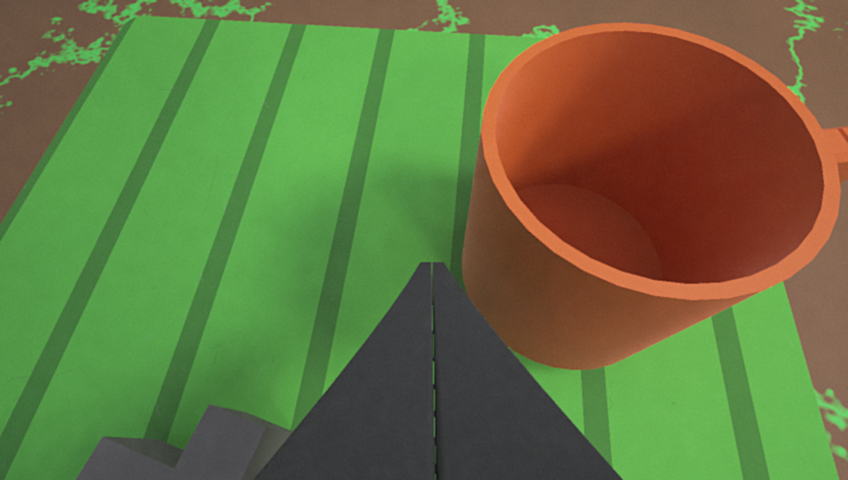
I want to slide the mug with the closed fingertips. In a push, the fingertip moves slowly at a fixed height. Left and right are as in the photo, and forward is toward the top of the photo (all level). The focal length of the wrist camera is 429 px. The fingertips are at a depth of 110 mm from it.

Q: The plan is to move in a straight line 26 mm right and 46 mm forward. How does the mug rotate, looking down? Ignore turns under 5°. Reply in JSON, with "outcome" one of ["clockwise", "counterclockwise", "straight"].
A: {"outcome": "clockwise"}

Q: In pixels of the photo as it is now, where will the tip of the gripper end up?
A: (517, 142)

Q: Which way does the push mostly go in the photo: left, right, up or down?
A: up

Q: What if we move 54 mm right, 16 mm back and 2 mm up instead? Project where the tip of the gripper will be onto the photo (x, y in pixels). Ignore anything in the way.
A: (661, 344)

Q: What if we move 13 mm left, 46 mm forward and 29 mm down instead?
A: (396, 195)

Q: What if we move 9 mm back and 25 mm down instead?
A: (432, 342)
